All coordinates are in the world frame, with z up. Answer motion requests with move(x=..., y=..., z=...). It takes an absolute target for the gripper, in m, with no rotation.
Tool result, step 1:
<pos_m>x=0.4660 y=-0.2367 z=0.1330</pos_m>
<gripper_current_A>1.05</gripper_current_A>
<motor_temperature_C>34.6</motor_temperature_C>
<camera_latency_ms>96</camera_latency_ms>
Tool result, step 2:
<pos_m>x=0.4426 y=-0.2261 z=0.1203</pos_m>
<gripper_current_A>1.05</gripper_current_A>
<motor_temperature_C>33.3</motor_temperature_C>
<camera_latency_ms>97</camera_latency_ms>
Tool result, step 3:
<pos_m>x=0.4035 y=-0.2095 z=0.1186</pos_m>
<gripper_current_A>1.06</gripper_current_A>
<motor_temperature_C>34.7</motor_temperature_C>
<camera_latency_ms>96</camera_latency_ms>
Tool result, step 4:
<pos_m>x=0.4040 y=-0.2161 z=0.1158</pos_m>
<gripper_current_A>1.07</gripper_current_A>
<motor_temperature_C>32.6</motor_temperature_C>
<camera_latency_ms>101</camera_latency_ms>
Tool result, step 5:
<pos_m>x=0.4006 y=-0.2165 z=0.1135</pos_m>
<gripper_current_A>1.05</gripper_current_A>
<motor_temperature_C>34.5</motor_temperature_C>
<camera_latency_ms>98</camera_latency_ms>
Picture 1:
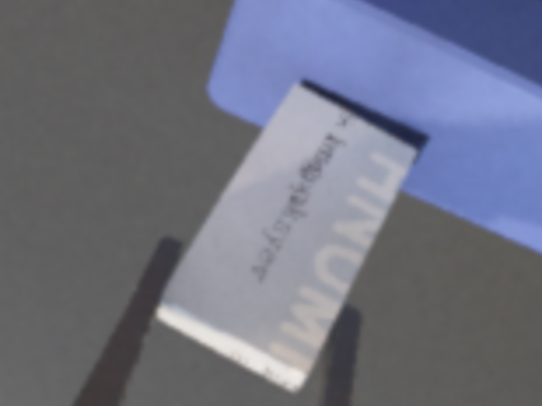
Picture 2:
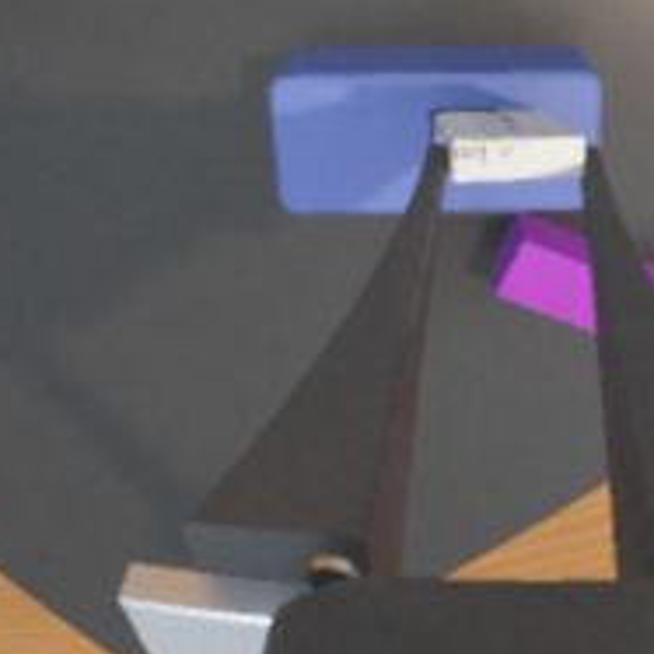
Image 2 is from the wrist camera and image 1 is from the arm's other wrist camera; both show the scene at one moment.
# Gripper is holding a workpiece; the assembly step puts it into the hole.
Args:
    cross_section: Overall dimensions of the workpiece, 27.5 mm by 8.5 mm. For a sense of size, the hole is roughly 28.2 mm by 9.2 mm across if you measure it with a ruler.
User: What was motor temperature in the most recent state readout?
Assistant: 34.5 C
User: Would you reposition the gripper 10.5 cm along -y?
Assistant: move(x=0.4006, y=-0.3215, z=0.1135)
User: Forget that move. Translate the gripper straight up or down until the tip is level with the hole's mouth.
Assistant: move(x=0.4006, y=-0.2165, z=0.1113)
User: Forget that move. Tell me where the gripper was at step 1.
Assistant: x=0.4660 y=-0.2367 z=0.1330
